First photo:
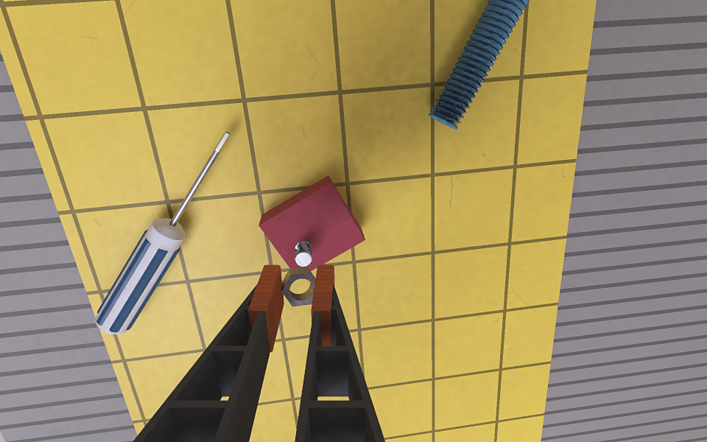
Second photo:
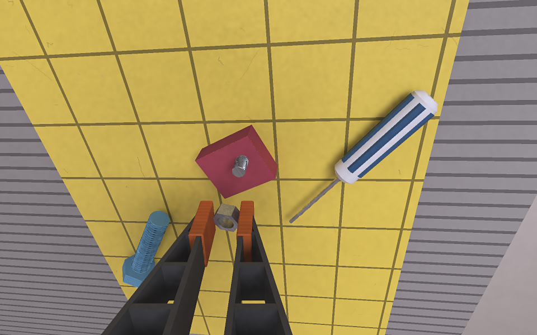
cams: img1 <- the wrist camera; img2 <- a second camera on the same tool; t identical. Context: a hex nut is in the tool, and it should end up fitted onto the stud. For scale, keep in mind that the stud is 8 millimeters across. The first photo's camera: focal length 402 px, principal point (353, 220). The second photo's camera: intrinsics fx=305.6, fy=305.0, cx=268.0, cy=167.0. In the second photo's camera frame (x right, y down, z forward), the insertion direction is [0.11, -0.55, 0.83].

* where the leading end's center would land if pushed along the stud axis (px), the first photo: (300, 251)
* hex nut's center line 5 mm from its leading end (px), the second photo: (226, 220)
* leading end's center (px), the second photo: (230, 212)
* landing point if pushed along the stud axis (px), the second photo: (241, 178)
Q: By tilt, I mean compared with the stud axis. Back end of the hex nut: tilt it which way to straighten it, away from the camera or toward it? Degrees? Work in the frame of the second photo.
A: Toward the camera, 10.4°
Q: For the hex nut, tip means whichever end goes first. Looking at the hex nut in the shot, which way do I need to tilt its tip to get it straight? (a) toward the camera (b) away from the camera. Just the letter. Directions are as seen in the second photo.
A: b
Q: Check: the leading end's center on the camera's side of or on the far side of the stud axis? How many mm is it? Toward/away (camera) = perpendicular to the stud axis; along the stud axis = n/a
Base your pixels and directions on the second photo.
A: far side, 4 mm
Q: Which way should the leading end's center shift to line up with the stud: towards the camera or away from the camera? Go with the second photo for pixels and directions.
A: towards
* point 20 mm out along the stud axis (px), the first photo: (303, 280)
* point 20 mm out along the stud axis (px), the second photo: (231, 193)
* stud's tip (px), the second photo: (238, 172)
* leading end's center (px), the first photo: (299, 283)
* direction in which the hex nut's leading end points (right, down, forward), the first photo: [-0.25, -0.20, 0.95]
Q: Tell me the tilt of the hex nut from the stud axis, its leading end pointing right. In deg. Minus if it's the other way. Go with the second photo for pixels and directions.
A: 5.1
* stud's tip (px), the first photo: (303, 259)
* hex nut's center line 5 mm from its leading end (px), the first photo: (300, 288)
